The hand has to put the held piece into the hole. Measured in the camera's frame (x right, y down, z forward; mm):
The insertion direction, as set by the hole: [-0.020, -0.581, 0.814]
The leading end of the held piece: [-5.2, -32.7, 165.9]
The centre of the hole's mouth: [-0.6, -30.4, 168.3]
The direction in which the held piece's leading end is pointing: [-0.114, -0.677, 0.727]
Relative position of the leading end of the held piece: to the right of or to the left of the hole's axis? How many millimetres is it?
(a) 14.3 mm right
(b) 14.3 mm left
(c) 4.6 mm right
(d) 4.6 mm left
d
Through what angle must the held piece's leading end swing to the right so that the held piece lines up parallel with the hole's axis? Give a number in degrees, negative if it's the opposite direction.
5.4
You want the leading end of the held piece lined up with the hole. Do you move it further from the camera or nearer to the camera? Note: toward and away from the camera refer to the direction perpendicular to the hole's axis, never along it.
Further
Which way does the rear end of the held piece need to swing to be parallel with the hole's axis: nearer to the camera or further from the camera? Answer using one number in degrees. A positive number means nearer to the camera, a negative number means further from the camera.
7.4
